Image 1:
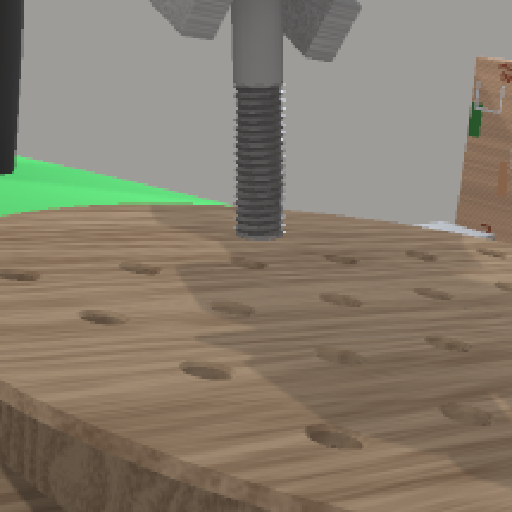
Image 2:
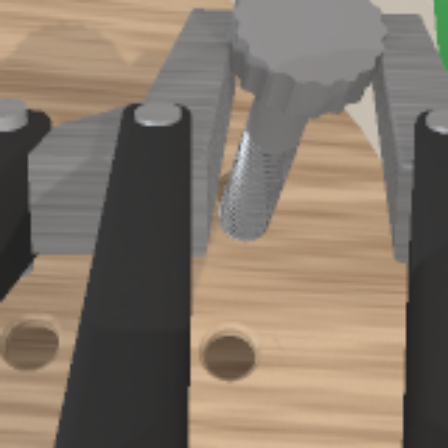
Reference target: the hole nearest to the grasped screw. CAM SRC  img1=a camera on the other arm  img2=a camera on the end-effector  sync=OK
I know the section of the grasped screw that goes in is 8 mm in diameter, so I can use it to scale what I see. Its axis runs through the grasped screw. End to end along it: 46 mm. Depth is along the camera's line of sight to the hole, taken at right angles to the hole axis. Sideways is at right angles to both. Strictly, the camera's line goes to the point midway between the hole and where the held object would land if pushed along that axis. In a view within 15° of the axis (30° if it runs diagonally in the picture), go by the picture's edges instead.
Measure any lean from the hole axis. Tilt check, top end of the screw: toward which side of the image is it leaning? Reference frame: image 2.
Right
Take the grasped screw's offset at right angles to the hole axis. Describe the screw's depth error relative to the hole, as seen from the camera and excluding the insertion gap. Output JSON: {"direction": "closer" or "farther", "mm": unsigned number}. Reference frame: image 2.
{"direction": "farther", "mm": 8.4}
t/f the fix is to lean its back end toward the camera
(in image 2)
false
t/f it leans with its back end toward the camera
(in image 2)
true
